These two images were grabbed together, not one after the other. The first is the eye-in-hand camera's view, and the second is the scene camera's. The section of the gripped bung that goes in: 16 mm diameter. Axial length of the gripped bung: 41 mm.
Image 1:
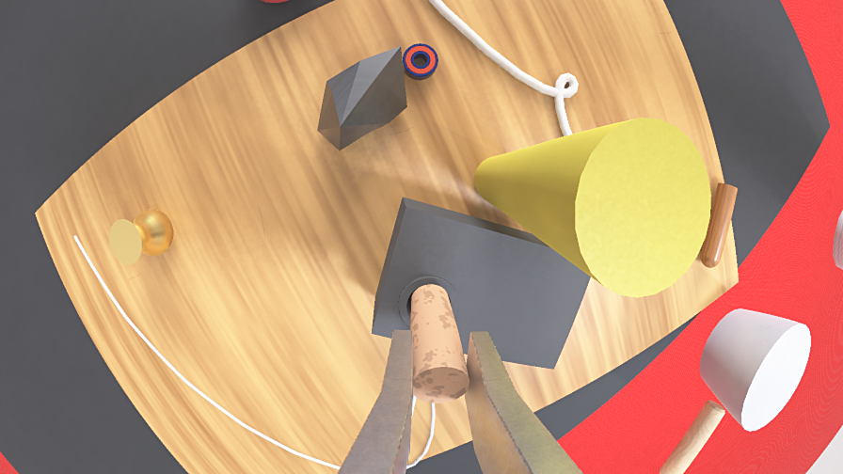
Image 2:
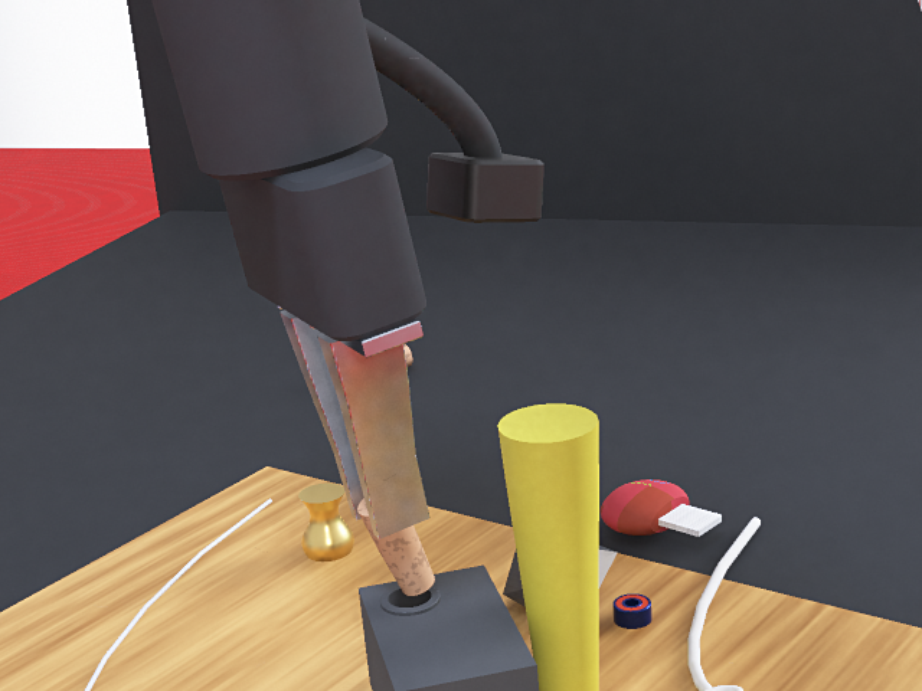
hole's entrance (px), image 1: [428, 306]
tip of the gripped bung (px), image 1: [429, 299]
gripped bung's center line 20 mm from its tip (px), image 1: [434, 336]
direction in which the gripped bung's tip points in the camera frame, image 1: [-0.06, -0.48, 0.87]
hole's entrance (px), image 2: [409, 597]
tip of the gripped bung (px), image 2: [418, 584]
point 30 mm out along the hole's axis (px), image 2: [402, 527]
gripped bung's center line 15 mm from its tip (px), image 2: [404, 554]
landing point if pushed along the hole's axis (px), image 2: [419, 593]
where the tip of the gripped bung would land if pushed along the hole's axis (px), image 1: [428, 295]
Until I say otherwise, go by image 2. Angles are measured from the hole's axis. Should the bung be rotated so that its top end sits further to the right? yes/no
yes
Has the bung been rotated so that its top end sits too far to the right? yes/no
no
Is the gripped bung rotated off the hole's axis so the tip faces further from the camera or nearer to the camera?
further
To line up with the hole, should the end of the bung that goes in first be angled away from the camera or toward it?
toward
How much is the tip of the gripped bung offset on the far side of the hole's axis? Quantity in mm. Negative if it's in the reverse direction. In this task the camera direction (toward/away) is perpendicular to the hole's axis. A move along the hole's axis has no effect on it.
1.8
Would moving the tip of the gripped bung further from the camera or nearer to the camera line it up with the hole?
nearer
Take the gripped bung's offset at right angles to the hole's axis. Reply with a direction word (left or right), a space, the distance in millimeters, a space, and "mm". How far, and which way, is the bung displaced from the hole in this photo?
right 3.9 mm
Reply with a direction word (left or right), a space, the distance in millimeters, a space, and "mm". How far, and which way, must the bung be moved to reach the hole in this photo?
left 3.9 mm
